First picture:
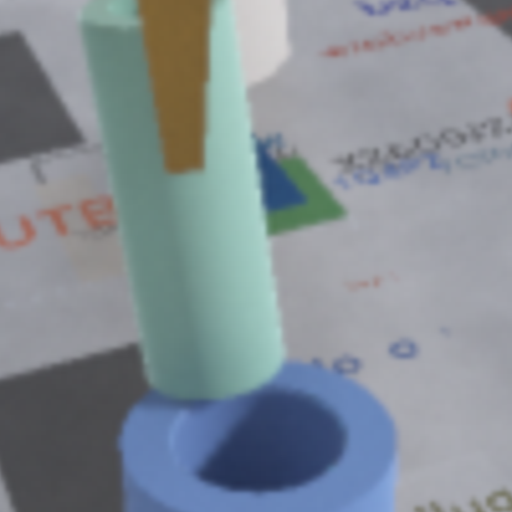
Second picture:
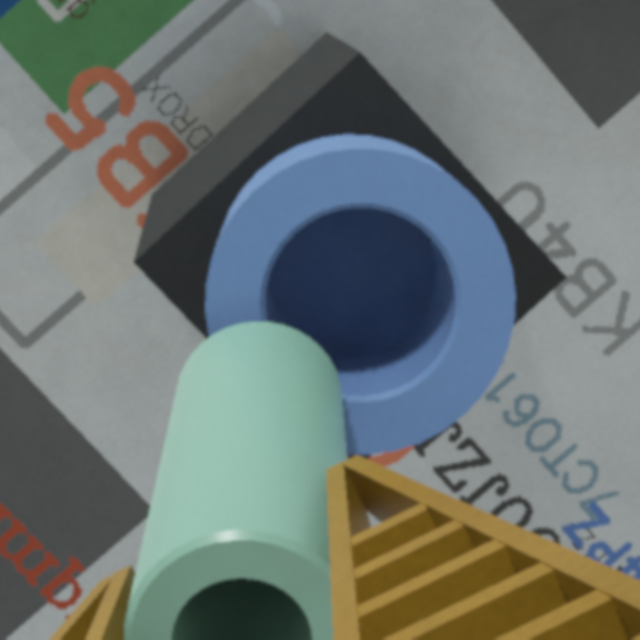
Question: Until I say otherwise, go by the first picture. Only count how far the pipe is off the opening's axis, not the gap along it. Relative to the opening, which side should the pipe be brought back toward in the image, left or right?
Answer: Right
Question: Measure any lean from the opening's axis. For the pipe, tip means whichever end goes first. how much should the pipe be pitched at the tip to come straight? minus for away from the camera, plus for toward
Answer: -4°
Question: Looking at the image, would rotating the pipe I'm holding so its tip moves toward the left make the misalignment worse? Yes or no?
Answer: No
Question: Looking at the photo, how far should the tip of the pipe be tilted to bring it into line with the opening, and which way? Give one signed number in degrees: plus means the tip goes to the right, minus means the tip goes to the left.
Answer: -7°
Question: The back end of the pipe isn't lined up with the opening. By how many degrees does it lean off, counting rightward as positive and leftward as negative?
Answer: -7°
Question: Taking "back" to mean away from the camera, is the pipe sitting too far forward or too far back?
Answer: too far back
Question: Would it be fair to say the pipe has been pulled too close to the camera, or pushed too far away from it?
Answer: pushed
